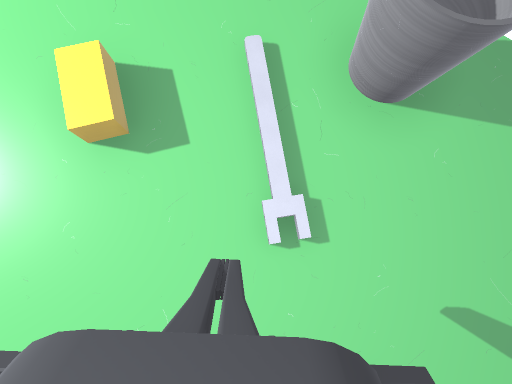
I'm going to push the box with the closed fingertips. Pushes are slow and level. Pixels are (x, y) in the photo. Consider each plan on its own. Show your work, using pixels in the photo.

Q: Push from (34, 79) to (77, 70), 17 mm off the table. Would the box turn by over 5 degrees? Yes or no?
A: Center of mass: (93, 93)
Looking along the push, its line passes 19 mm left of the center of mass.
Pushing on the left turns it clockwise.
Answer: Yes

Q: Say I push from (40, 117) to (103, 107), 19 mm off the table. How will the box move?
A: Center of mass: (93, 93)
Looking along the push, its line passes 15 mm right of the center of mass.
Pushing on the right turns it counterclockwise.
Answer: It slides, and turns counterclockwise by about 40° (seen from above).

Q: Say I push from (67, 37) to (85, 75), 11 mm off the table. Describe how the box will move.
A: Center of mass: (93, 93)
The line of the push goes through the center of mass.
That leaves almost no lever to turn it.
Answer: It slides along with almost no turn.
